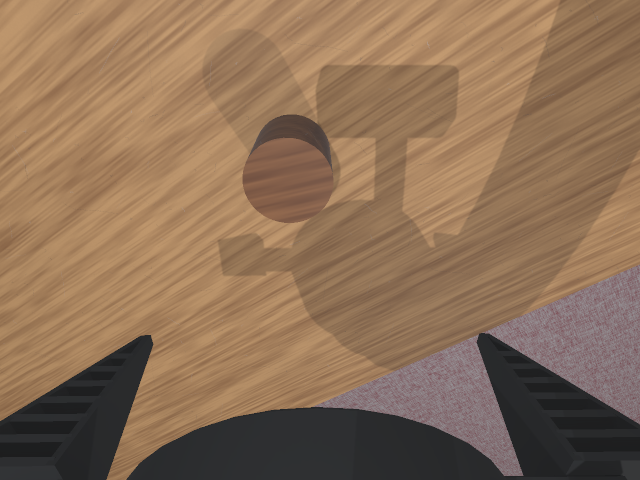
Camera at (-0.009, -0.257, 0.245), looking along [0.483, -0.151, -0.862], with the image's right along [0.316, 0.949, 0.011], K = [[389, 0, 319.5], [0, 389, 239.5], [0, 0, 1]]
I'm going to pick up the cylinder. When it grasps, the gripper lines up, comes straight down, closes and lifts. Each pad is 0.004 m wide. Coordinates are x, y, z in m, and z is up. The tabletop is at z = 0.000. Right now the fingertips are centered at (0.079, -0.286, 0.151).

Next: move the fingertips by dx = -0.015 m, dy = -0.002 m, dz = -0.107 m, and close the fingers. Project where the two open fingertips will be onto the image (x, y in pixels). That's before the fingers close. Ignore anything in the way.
(205, 178) and (400, 178)

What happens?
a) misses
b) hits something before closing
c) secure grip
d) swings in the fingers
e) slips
c

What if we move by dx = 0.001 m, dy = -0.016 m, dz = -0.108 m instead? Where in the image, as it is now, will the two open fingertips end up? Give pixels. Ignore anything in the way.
(196, 211) and (381, 210)

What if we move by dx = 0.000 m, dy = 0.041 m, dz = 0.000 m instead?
(269, 307) and (611, 306)

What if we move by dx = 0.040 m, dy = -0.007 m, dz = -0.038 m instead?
(212, 343) and (443, 342)

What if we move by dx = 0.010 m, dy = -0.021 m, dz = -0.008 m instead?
(123, 356) and (415, 354)

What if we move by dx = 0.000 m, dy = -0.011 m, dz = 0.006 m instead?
(114, 362) and (450, 360)

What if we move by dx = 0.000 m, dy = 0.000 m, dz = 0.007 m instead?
(143, 357) and (486, 354)

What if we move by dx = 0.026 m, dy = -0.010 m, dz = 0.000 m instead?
(165, 395) and (458, 393)
